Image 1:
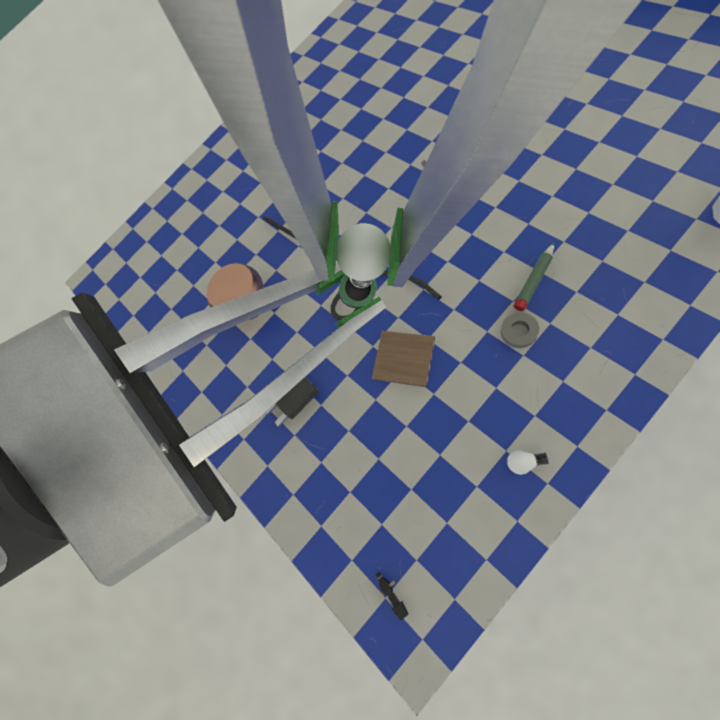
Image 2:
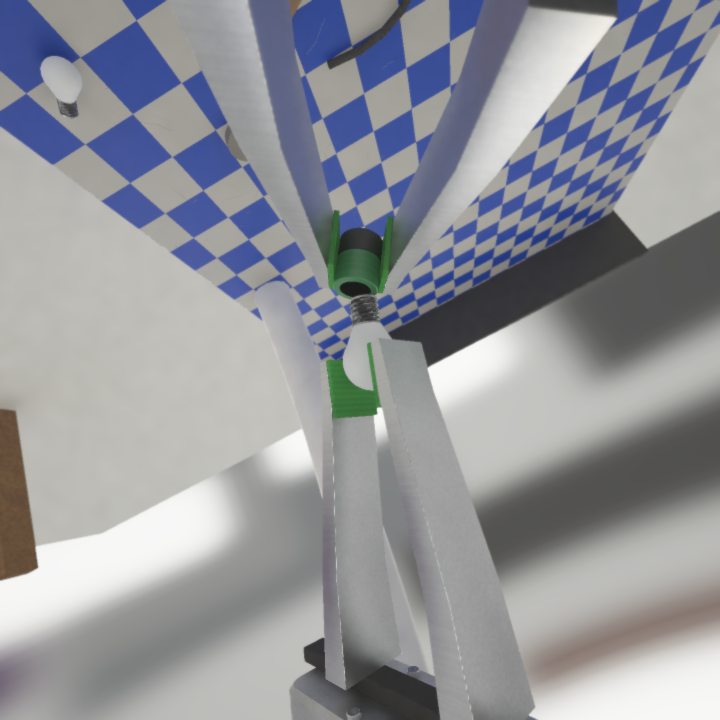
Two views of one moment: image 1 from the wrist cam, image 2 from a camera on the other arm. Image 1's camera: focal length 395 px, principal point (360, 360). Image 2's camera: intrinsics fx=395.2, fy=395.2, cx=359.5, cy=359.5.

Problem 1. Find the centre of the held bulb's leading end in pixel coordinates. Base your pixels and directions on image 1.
(361, 276)

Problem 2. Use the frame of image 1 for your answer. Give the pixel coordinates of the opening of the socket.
(358, 287)

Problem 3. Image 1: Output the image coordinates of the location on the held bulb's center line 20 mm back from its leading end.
(362, 259)

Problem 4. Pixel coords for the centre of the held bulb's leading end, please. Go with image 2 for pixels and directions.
(362, 299)

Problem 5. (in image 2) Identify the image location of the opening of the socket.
(355, 289)

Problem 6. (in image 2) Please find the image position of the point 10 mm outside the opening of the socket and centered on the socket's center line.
(352, 312)

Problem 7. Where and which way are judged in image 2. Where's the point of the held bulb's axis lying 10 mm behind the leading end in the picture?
(366, 322)

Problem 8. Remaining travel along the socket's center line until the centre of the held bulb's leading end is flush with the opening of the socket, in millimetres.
2 mm

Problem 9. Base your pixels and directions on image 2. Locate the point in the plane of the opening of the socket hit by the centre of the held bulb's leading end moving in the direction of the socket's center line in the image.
(363, 295)

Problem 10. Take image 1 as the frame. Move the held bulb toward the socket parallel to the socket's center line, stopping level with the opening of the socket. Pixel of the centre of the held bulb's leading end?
(361, 277)

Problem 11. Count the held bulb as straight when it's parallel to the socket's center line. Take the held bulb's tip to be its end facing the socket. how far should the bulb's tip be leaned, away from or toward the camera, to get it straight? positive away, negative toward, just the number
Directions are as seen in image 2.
+6°

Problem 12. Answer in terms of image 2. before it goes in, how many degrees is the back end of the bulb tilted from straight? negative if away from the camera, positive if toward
-6°

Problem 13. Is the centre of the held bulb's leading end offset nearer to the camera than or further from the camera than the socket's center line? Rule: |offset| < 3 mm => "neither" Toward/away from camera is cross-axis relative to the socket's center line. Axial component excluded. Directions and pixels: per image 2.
further

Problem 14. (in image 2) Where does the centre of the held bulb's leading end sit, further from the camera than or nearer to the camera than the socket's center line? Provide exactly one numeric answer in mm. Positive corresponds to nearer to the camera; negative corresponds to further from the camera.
-4

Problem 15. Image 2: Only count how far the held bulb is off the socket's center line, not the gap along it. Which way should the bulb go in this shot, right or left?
It should go left.

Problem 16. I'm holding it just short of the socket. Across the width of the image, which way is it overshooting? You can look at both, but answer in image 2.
To the right.

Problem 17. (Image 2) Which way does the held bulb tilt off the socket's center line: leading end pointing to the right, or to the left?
left

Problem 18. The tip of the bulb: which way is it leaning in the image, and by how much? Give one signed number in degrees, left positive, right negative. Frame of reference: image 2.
15°

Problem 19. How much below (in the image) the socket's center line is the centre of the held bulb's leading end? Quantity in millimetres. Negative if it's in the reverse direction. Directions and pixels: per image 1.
-5

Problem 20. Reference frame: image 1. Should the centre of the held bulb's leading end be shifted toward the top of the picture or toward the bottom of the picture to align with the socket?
down

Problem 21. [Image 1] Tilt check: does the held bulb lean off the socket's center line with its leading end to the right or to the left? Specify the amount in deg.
2° right

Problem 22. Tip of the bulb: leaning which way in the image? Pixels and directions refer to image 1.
Right
